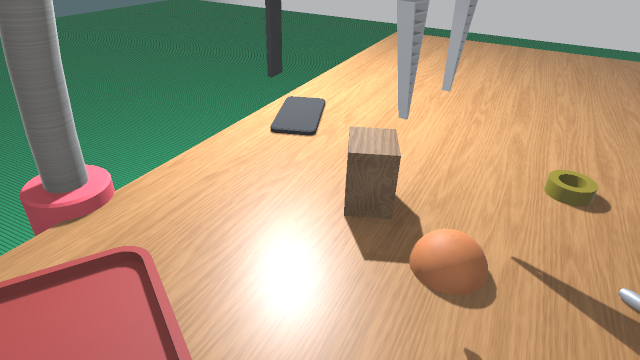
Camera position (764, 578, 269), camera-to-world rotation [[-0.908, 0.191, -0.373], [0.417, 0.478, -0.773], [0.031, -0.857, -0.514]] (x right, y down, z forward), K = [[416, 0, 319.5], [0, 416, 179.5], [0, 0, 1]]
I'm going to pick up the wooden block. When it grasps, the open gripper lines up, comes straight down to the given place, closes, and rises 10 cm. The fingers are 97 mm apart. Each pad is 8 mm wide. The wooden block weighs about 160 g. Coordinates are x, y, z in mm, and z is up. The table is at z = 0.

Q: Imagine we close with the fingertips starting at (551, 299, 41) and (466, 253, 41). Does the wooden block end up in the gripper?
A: No

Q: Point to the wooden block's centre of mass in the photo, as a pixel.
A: (370, 171)
